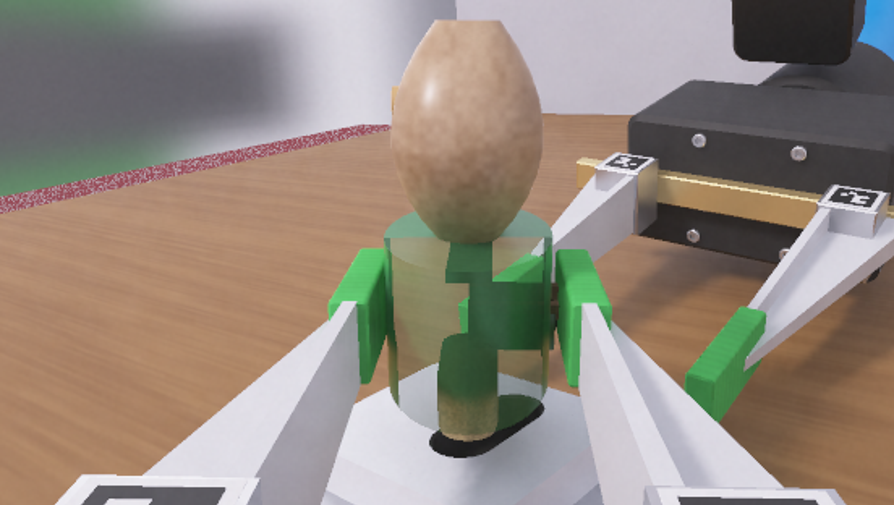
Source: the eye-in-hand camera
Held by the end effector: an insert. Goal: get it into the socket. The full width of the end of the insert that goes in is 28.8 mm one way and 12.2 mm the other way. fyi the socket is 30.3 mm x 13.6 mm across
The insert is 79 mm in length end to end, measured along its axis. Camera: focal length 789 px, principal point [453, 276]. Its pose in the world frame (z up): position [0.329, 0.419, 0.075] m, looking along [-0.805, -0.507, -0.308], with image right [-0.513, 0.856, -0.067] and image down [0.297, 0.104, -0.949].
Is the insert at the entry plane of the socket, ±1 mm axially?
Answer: no

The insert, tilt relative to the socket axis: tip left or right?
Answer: left

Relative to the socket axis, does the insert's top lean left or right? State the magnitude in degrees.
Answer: right, 3°

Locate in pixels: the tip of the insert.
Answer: [468, 409]

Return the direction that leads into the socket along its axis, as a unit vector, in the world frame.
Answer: [0.00, 0.00, -1.00]

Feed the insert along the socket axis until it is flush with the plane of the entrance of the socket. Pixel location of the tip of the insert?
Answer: [470, 433]

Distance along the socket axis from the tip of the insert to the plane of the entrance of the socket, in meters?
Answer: 0.0057 m

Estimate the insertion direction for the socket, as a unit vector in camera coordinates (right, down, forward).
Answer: [0.07, 0.95, 0.31]

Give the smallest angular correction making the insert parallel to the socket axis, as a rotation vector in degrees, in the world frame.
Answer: [3, 2, 0]

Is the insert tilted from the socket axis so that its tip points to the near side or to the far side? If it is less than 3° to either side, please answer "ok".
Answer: ok

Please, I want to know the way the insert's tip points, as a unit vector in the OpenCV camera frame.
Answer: [0.01, 0.95, 0.30]

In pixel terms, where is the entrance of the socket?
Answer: [488, 423]

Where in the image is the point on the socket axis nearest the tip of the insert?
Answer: [487, 400]

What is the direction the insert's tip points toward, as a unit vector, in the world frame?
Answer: [0.04, -0.05, -1.00]

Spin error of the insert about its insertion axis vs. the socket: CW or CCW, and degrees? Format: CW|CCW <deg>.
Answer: CCW 39

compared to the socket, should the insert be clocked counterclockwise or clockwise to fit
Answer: clockwise

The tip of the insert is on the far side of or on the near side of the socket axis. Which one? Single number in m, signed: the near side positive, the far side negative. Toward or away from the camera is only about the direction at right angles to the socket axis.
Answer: 0.0036
